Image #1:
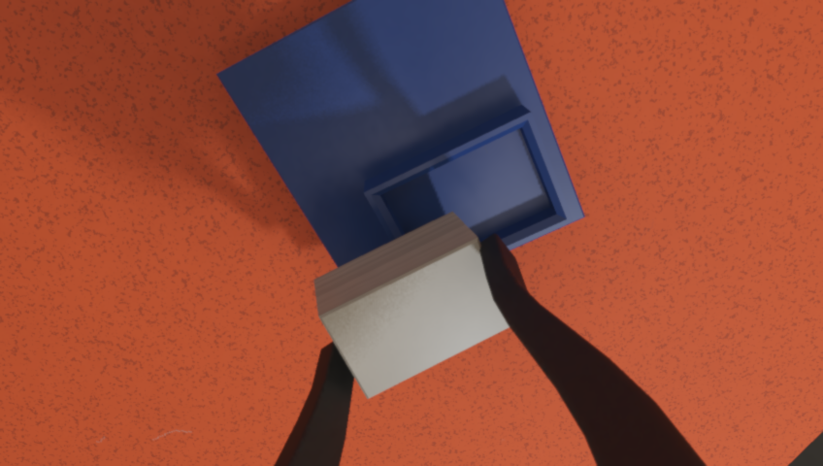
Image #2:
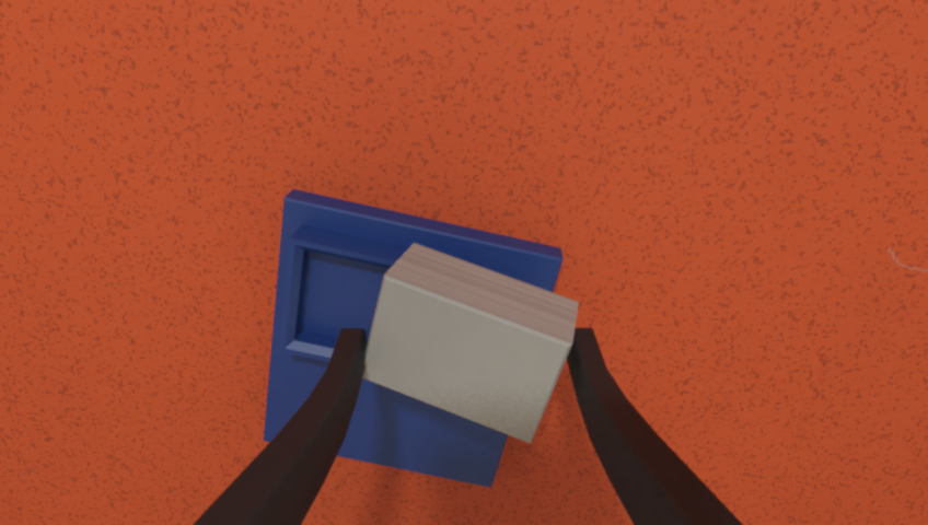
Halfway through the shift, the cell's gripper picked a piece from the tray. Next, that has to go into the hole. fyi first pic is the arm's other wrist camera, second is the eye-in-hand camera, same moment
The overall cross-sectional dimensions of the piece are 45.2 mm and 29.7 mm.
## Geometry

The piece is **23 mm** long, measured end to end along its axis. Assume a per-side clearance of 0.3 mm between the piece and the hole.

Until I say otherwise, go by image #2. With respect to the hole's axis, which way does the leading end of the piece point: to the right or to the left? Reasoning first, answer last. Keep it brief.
Leading end at (479, 318)
20 mm back along its center line: (462, 355)
If it were straight, that would be at (476, 360)
The difference has a component of 15.3 px to the left
At about 4.16 px/mm, that's 15.3 / 4.16 = 3.7 mm
Its rear end leans asin(3.7 / 20) = 11° that way, so its leading end points to the right
Final answer: right

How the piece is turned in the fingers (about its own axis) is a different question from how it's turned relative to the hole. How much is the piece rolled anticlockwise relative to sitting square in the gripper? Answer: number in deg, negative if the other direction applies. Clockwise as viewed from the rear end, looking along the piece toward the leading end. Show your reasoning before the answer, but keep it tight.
Across its leading end, its midline runs from (404, 290) to (557, 347)
Square in the fingers, that would run from (402, 310) to (561, 327)
So it's rolled about 16° clockwise
Final answer: -16

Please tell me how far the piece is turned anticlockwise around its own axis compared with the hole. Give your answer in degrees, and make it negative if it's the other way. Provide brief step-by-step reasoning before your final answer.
Across its leading end, its midline runs from (404, 290) to (557, 347)
Matched to the hole, that would run from (403, 294) to (558, 343)
So it's rolled about 3° clockwise
Final answer: -3

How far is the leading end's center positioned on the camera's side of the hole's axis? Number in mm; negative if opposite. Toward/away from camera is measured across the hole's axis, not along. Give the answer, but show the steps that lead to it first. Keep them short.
Image #2: leading end at (479, 318), hole at (375, 317)
Image #1: leading end at (403, 284), hole at (471, 207)
Let g be the gap along the axis, d the offset away from image #2's camera, and s the offset to the right in image #2
s ≈ 28.3 mm
In image #2 it looks -9.3 mm out along the axis: 0.53 g + 0.84 d - 0.13 s = -9.3
In image #1 it looks 13.7 mm out along the axis: 0.4 g - 0.92 d + 0.03 s = 13.7
Solving: g = 6.8 mm, d = -11.0 mm
Final answer: 11.0
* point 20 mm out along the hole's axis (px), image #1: (482, 235)
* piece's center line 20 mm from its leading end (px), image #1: (418, 316)
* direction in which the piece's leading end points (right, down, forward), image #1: [-0.22, -0.34, 0.91]
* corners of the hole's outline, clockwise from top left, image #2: (301, 252), (464, 288), (443, 376), (291, 344)
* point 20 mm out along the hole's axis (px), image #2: (360, 356)
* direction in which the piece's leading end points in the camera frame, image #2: [0.24, -0.36, 0.90]
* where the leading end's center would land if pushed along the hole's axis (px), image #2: (480, 306)
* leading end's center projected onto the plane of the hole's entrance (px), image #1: (402, 273)
